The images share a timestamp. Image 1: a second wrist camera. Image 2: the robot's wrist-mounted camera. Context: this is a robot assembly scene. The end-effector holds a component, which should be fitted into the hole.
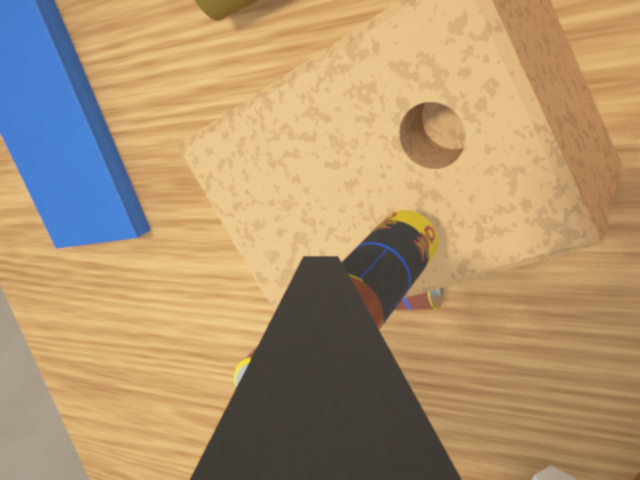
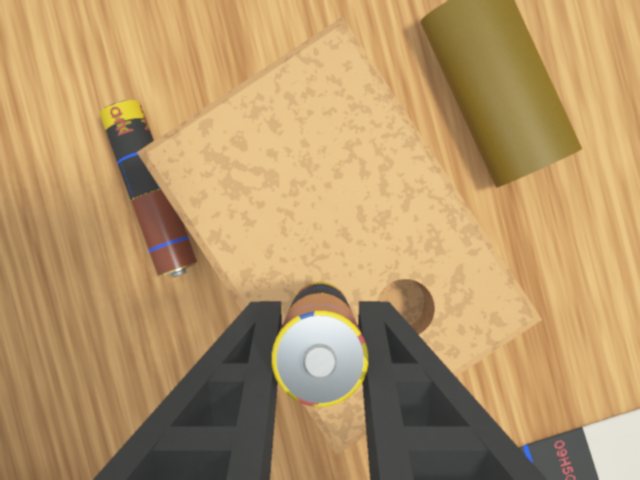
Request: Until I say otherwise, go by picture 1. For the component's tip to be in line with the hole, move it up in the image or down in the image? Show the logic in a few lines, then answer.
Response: Tip at (409, 237), hole at (431, 136)
Gap along the axis ≈ 5.4 mm
Pushed straight in, it lands at (420, 224)
Its miss has a component of 89.4 px down in the image
Scale that way ≈ 5.44 px/mm
Offset = 89.4 / 5.44 = 16.4 mm
Answer: up
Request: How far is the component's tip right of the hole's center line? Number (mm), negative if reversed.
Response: -0.6
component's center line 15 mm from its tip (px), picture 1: (373, 278)
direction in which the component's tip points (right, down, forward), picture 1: [0.47, -0.42, 0.78]
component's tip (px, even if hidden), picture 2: (319, 310)
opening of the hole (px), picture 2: (405, 308)
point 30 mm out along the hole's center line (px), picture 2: (436, 333)
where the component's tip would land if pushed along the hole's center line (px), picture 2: (319, 306)
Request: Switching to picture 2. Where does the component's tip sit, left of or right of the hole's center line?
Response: left
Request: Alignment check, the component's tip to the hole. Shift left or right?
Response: right
